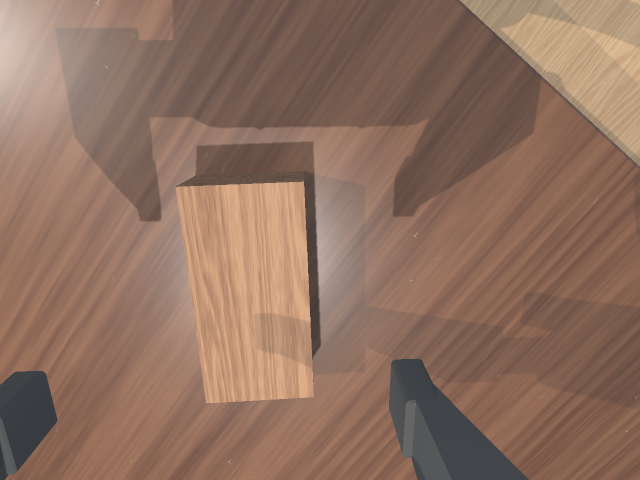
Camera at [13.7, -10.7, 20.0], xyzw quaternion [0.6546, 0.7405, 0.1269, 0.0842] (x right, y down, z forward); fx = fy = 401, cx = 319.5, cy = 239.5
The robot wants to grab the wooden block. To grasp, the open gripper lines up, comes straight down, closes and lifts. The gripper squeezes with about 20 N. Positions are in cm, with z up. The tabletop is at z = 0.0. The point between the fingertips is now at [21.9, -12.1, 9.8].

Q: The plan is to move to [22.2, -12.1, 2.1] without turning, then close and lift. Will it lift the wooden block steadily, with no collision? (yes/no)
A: yes

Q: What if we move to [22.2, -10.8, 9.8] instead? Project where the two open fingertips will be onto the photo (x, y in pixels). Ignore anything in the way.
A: [100, 410] and [429, 398]

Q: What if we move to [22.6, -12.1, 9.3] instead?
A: [63, 405] and [382, 394]
